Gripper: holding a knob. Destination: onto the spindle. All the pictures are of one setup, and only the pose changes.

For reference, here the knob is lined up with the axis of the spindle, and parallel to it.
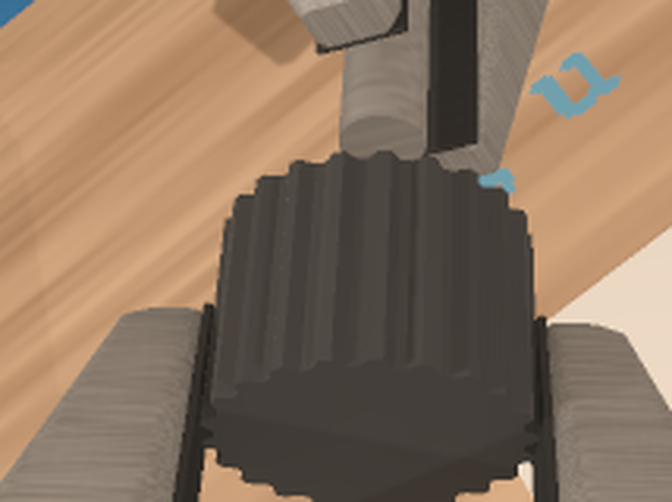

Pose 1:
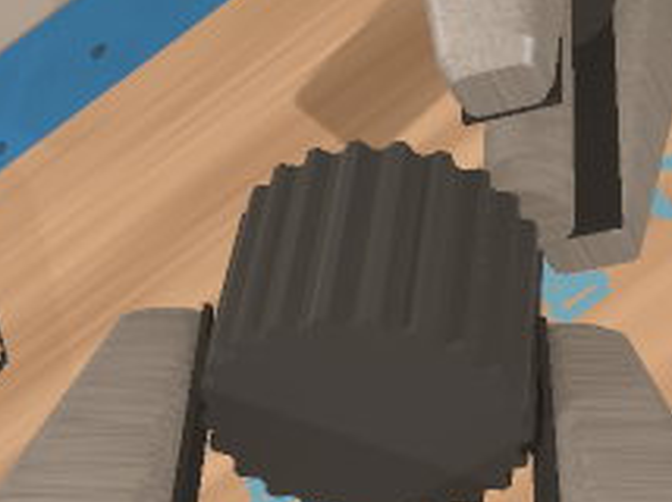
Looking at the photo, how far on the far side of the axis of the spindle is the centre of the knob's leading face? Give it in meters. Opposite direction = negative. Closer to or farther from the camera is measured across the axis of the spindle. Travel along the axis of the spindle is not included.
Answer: +0.0029
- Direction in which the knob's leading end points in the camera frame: [0.10, -0.67, 0.73]

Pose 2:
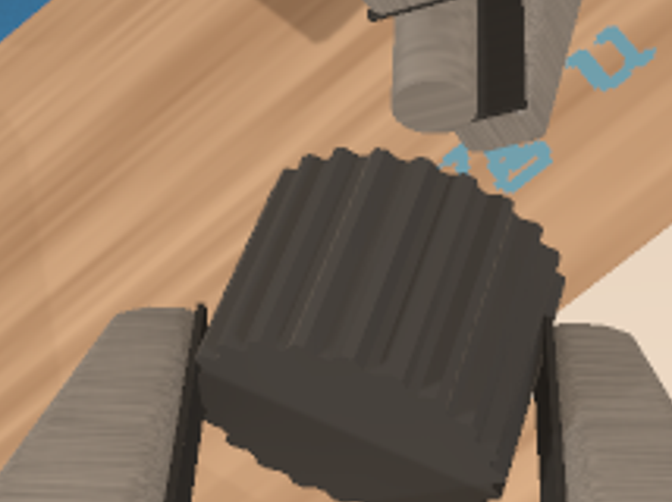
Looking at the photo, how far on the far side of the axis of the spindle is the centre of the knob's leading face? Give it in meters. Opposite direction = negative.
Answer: -0.0004
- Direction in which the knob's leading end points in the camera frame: [0.30, -0.75, 0.59]

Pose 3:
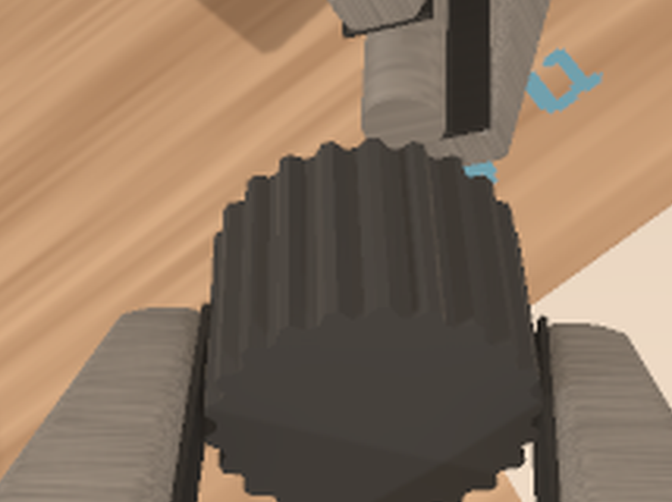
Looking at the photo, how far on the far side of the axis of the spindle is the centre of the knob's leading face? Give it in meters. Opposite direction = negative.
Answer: -0.0008
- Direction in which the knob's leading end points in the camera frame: [-0.07, -0.64, 0.77]

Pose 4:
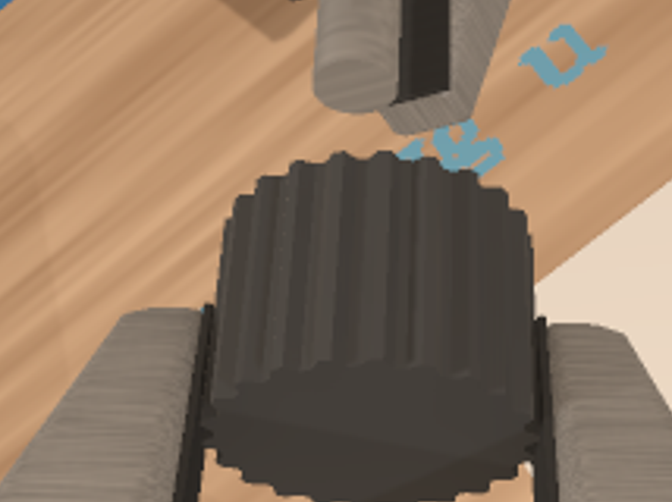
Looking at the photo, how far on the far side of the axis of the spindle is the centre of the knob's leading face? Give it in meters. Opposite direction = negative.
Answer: 0.0000
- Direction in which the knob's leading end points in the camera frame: [0.02, -0.78, 0.62]

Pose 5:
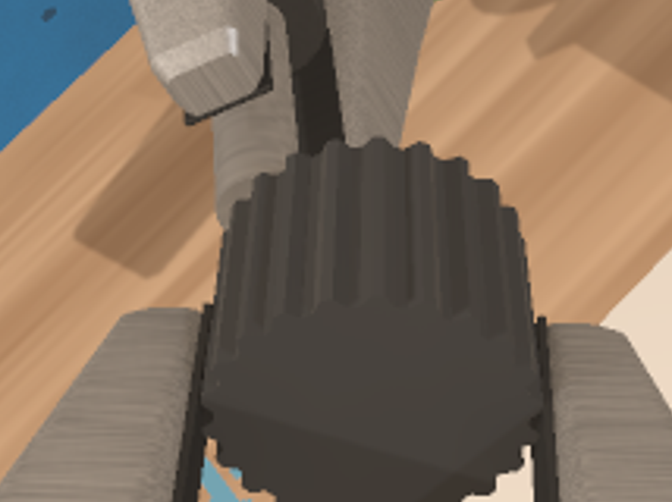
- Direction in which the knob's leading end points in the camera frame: [-0.02, -0.60, 0.80]

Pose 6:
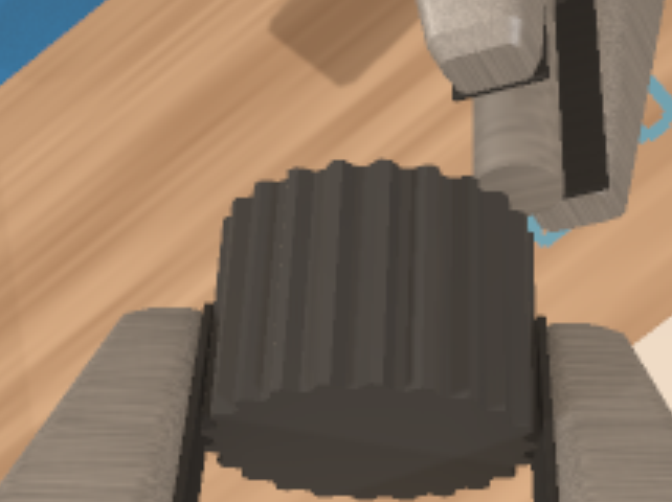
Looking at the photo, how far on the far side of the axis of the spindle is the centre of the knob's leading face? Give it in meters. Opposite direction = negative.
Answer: -0.0008
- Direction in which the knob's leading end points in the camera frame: [0.02, -0.84, 0.54]
